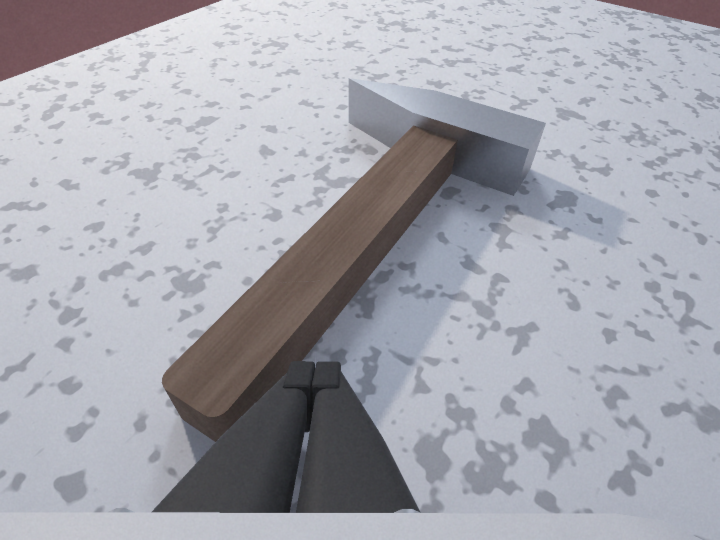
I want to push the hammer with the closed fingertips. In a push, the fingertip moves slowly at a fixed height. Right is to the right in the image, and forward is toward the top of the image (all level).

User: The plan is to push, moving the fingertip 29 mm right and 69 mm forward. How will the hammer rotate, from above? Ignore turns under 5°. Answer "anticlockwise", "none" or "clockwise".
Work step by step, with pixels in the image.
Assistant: The push goes from [315, 382] to [402, 223].
In the image, it goes mostly up.
The center of mass is at [442, 143].
The push's line passes through the center of mass.
Pushing up, through the center of mass, slides it with almost no turn.
Answer: none

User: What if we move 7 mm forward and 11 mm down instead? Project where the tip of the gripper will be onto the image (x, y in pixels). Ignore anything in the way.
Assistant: [318, 379]
